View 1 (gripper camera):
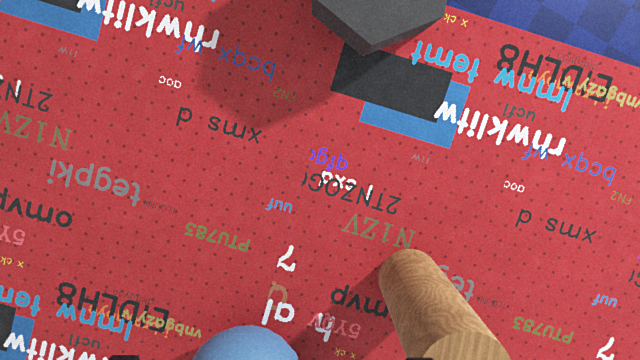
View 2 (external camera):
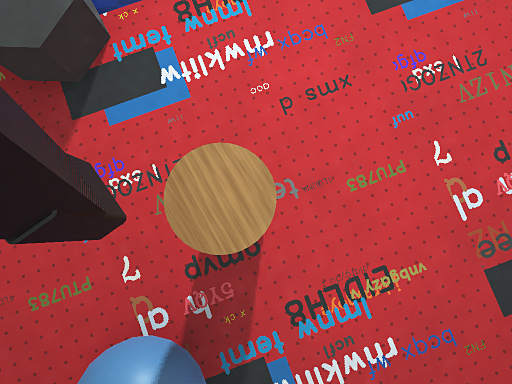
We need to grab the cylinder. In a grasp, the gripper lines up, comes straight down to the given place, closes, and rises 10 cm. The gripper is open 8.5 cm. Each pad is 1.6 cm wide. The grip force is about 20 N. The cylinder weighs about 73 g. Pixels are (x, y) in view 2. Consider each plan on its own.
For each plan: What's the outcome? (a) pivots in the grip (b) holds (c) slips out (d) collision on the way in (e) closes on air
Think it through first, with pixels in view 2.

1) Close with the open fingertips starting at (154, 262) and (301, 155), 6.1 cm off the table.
Way in: clear.
The fingers overlap it by 4.6 cm from their tips.
Width at the pads: 3.7 cm
Once gripped, the pads press on it head-on.
Weight: about 73 g
Center of mass: (231, 208), 0.0 cm horizontally from the middle of where it's gripped
The pads can hold that.
Answer: b

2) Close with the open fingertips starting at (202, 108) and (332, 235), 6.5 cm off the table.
Way in: clear.
The fingers overlap it by 4.3 cm from their tips.
They meet a corner or a slope.
That's too steep for friction to hold.
Answer: c

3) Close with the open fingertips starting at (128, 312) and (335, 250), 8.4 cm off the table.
Way in: clear.
Between the pads: nothing. They close 0.4 cm to the side of it.
Answer: e

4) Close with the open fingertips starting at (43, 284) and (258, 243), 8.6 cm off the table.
Way in: a finger hits the cylinder at (256, 219).
Answer: d

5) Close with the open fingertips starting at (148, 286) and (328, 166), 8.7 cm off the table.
Way in: clear.
The fingers overlap it by 2.1 cm from their tips.
Width at the pads: 3.7 cm
Once gripped, the pads press on it about 5° from head-on.
Weight: about 73 g
Center of mass: (231, 208), 1.1 cm horizontally from the middle of where it's gripped
The pads can hold that.
Answer: b
